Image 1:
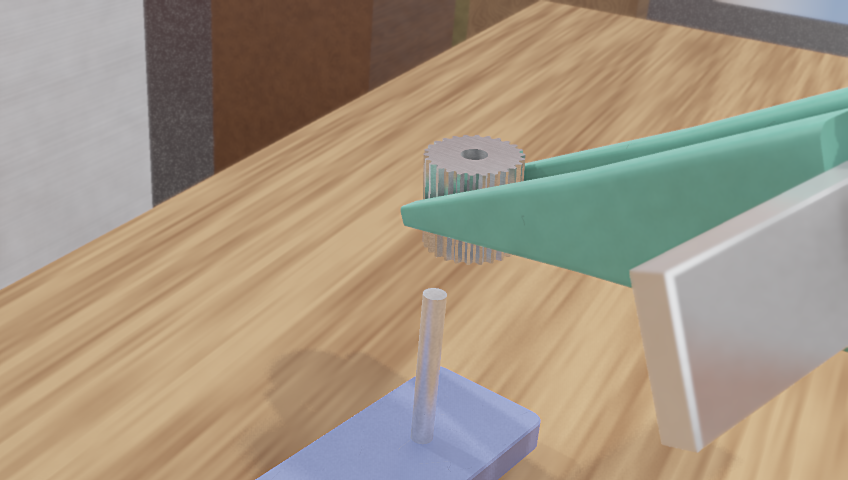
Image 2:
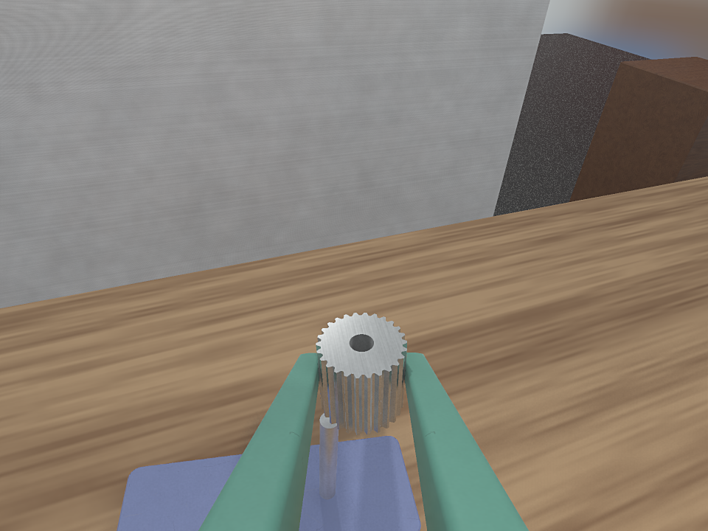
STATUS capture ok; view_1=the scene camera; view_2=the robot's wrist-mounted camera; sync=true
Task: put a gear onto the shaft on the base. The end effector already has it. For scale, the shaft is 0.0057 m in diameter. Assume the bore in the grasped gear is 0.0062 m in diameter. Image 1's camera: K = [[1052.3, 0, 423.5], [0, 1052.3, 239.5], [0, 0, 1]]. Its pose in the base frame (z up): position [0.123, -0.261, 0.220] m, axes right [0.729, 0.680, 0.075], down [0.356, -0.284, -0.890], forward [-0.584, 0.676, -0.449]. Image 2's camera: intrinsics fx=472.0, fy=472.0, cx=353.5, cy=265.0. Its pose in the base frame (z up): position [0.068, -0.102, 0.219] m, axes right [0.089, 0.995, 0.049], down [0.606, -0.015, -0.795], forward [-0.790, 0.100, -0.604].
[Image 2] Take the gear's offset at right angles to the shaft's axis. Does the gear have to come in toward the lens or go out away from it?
out
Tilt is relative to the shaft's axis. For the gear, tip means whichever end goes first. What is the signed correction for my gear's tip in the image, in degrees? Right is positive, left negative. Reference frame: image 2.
-3.7°
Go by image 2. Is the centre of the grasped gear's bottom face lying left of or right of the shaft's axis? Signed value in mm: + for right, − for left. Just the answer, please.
+9.0
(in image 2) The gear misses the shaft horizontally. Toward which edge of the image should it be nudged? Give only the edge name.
left
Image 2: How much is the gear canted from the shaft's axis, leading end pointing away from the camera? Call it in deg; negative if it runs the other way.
-1.2
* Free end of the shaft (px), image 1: [434, 294]
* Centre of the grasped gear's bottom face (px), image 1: [471, 240]
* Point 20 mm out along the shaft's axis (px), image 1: [441, 217]
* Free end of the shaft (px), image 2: [329, 420]
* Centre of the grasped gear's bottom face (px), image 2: [362, 399]
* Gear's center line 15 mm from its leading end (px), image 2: [361, 362]
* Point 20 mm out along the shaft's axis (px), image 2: [330, 375]
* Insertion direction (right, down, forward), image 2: [-0.05, 0.80, 0.60]
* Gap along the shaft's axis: 12.1 mm
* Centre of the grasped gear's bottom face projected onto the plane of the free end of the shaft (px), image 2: [359, 425]
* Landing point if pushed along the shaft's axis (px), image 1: [466, 286]
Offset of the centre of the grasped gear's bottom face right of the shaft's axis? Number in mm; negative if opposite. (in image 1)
+7.2
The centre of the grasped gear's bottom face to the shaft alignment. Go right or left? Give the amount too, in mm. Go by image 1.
7.2 mm left
